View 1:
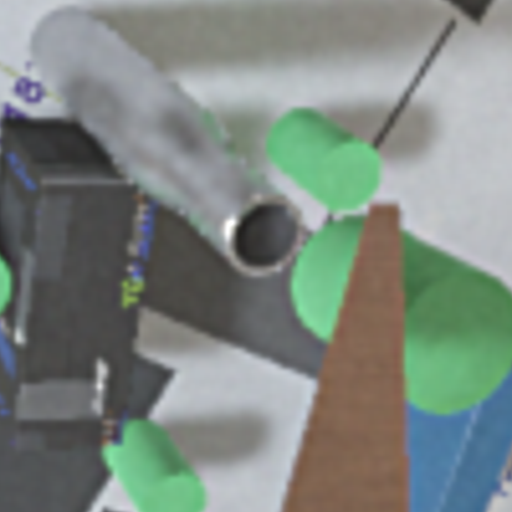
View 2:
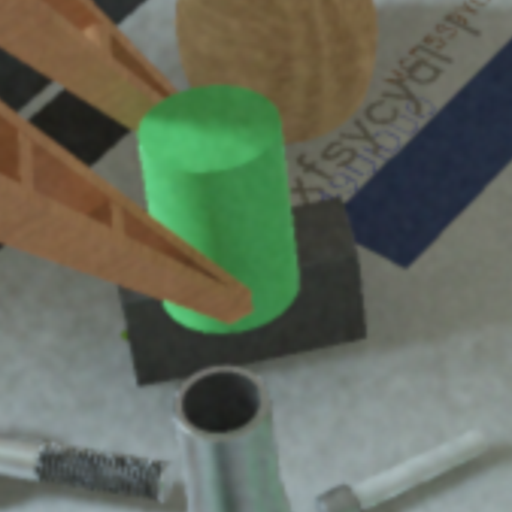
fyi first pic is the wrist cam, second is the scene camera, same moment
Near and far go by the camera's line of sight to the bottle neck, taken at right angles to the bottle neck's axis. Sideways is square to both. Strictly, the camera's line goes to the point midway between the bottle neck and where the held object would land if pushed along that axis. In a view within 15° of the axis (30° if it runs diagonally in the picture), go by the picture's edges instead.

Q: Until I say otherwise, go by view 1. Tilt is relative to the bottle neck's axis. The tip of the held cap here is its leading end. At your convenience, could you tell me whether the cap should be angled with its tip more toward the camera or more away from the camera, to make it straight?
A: Toward

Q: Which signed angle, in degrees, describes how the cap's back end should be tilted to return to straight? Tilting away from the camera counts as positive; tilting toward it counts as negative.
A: +6°

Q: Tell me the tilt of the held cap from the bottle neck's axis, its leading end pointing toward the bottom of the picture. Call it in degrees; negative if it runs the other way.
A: 5

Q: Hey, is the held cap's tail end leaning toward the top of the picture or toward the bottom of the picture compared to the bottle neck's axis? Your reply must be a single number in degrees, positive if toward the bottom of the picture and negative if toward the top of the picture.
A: -5

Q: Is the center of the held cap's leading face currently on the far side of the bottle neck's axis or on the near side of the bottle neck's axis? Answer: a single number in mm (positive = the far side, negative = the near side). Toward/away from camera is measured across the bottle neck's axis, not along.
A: 0.5

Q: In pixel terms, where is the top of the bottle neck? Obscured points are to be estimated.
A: (266, 236)

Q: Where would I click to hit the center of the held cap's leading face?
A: (351, 276)

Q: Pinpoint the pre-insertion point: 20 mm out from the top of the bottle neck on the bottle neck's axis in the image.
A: (324, 289)

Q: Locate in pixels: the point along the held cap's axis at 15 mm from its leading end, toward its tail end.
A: (404, 309)

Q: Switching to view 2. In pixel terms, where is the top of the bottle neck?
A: (221, 401)

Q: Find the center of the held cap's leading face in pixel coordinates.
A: (230, 288)

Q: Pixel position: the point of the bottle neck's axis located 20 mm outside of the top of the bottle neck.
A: (207, 311)

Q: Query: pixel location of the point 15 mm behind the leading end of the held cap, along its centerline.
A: (219, 205)

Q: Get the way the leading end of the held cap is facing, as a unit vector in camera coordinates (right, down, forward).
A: [0.05, 0.81, 0.58]

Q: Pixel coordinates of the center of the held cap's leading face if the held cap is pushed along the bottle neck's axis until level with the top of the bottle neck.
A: (245, 388)

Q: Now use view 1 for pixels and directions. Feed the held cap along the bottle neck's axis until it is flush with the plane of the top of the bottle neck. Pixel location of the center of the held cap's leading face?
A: (285, 219)

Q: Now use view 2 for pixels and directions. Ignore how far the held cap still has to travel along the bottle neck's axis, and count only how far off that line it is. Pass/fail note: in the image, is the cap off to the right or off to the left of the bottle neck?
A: Off to the right

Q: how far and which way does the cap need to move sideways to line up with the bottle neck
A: 3.7 mm left
